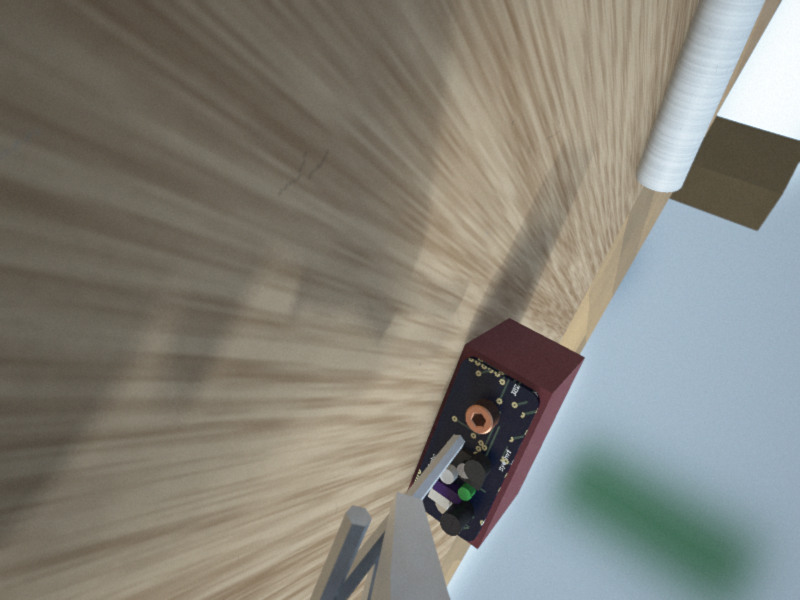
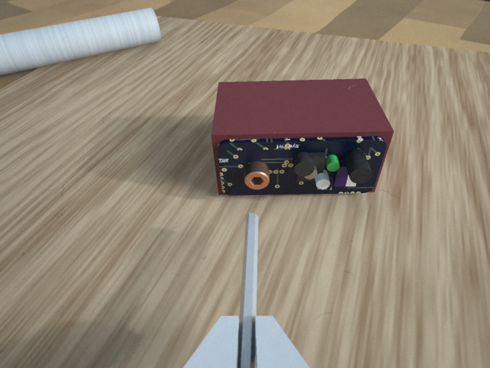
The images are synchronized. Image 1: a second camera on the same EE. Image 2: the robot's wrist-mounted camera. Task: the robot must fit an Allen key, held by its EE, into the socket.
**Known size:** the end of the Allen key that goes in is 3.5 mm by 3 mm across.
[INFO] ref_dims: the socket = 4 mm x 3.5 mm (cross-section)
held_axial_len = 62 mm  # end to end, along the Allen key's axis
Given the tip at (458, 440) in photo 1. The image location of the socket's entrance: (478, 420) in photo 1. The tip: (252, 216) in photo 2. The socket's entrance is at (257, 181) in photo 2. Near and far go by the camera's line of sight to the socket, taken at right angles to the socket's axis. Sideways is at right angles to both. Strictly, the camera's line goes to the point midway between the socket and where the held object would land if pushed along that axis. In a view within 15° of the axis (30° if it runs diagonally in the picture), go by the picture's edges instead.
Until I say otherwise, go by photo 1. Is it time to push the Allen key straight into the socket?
No. Tilt the Allen key's tail end 5 deg toward the top of the picture and 4 deg to the far side, pivoting on its tip. Roll it 2 deg counterclockwise, as seen from its tail end. Shift the Allen key 1.8 mm to the far side. Then slide it straight in.
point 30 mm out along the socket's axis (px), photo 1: (421, 471)
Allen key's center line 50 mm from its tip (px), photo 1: (350, 578)
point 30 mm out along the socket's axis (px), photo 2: (258, 265)
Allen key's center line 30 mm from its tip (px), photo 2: (247, 316)
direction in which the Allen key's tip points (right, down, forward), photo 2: [0.04, -0.60, 0.80]
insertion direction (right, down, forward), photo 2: [0.00, -0.68, 0.73]
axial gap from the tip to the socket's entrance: 15.0 mm
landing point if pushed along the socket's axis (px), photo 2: (252, 179)
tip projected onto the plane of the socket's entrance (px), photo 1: (483, 417)
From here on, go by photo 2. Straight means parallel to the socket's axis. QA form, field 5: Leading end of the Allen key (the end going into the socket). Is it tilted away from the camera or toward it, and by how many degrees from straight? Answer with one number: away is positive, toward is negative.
6°
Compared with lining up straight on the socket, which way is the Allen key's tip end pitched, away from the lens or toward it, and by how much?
Away from the lens, 6°
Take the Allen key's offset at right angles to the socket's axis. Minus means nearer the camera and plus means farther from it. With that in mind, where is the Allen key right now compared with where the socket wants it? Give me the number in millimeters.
-1.0 mm
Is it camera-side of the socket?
Yes.
